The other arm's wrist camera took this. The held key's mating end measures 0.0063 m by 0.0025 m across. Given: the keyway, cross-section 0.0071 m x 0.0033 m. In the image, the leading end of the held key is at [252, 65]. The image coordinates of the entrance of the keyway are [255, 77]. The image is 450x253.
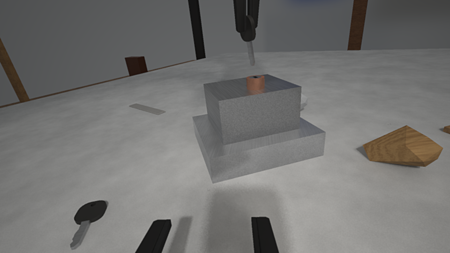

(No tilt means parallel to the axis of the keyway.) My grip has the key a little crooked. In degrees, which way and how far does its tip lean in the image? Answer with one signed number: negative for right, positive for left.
-6°

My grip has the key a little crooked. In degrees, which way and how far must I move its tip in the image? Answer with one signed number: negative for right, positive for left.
6°

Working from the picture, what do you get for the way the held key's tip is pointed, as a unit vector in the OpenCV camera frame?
[0.21, 0.87, 0.45]

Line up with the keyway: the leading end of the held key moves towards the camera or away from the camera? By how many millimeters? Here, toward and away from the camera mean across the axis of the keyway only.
Unclear from this view: somewhere between 16 mm towards and 3 mm away. A closer look or another angle would help.

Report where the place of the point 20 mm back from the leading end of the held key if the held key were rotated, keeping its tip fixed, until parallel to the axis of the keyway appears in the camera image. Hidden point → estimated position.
[251, 44]

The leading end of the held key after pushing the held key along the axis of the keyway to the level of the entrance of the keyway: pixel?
[253, 76]

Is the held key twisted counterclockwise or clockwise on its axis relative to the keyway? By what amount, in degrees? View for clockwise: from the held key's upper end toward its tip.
Can't tell exactly from this view: probably between 20° clockwise and 52° counterclockwise. I'd look again from closer, or from another side.

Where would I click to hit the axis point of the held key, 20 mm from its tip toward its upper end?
[249, 44]

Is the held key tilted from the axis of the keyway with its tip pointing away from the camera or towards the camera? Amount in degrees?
Unclear from this view: somewhere between 19° towards and 12° away. I'd look again from closer, or from another side.
